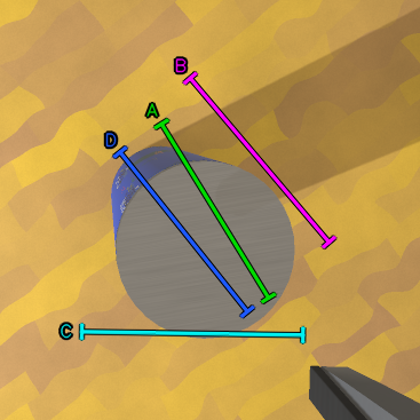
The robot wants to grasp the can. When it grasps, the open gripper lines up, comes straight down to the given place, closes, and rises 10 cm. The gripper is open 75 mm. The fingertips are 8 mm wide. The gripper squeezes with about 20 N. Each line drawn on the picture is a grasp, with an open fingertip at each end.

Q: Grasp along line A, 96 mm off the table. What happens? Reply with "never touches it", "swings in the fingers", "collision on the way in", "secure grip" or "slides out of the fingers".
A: secure grip
